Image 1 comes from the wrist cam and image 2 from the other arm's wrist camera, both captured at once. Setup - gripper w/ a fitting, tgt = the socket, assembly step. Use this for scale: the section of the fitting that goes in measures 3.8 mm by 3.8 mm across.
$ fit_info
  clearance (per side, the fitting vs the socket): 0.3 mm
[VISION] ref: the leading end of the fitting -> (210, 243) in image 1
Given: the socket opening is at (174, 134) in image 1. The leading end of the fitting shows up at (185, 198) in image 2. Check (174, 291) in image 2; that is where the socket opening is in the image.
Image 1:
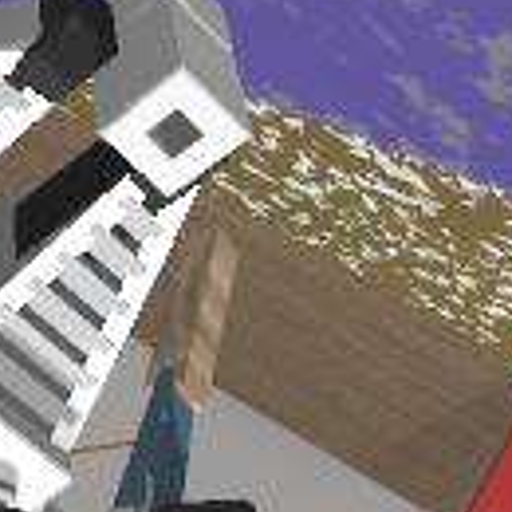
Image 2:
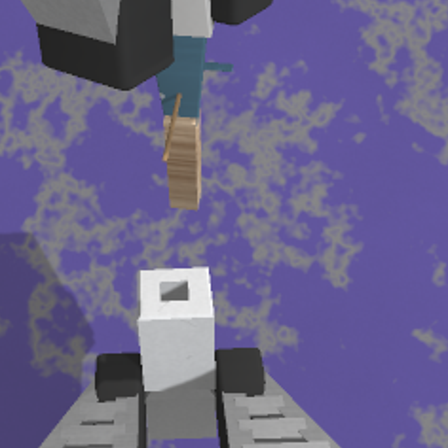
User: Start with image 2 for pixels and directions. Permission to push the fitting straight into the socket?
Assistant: Not yet. Swing the fitting's rear end 19.3° away from the camera, pivoting on its tip. Roll it 12.5° counterclockwise, as seen from its rear end. Move the fitting 2.3 mm left and 0.6 mm towards the camera. Then push it straight in.

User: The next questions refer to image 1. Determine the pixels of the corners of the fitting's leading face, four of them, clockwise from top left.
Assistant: (182, 233), (219, 225), (238, 252), (201, 260)

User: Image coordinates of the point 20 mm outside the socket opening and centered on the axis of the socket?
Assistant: (193, 254)

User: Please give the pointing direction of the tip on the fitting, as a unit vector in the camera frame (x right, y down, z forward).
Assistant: [0.26, -0.69, 0.68]

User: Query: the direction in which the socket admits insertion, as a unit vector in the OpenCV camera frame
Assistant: [0.01, -0.53, 0.85]

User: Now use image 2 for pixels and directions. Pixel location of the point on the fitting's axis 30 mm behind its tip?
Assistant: (178, 32)

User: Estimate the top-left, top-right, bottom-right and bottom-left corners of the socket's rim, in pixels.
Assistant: (159, 282), (187, 280), (189, 300), (160, 301)

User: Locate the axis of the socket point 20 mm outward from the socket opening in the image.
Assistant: (167, 180)

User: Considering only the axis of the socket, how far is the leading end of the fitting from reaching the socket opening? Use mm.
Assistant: 16.4 mm

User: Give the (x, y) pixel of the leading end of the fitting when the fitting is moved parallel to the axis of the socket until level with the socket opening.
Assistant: (189, 287)

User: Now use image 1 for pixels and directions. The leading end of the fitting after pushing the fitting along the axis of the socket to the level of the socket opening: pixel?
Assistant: (194, 146)

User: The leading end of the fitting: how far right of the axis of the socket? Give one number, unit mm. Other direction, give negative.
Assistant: 1.7

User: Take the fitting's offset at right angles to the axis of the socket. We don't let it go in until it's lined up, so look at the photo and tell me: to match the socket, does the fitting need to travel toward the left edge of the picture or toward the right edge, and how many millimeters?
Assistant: Toward the left edge, 1.7 mm

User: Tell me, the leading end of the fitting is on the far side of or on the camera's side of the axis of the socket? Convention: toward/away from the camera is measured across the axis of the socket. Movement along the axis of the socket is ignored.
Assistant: Far side

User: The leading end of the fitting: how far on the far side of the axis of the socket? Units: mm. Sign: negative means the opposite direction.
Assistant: 1.7
